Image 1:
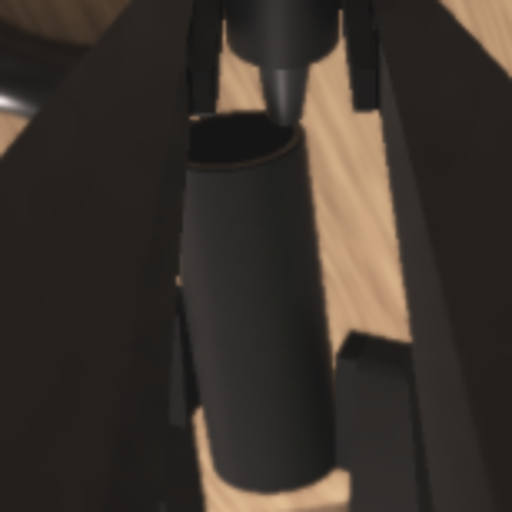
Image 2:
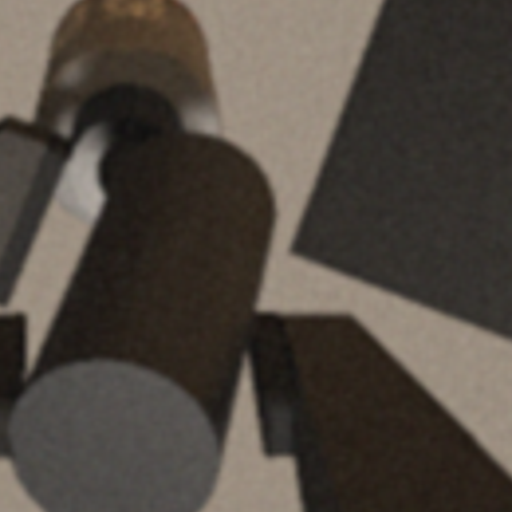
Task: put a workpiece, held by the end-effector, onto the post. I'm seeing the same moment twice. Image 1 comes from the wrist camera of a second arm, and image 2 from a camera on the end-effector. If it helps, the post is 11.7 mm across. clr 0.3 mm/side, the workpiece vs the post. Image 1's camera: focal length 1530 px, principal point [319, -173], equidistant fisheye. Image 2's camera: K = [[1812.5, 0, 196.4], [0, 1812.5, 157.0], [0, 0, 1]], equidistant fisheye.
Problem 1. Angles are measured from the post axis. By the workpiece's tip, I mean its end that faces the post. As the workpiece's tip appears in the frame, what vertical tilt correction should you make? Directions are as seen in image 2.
Tip tilted down
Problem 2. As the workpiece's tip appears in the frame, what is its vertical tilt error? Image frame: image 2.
Tip tilted up
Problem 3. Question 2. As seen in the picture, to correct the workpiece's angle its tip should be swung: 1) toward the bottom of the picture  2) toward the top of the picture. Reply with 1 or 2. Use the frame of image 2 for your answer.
1
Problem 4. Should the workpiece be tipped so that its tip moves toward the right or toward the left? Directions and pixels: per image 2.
Its tip should move toward the left.
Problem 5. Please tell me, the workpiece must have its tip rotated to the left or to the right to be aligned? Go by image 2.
To the left.
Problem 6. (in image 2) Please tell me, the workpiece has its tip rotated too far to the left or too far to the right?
Too far to the right.
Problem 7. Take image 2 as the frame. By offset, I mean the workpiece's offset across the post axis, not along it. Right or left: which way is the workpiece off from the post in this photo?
It's off to the right.
